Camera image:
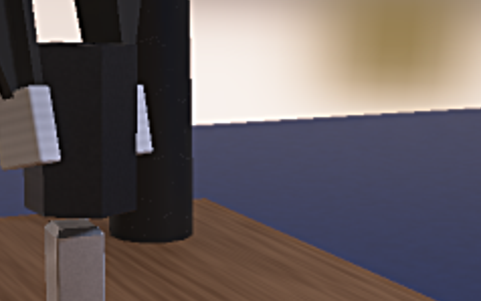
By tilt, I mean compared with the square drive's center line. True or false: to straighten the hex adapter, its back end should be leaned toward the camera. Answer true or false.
true
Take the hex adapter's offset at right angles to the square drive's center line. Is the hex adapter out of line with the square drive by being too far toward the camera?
Yes
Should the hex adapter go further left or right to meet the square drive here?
left
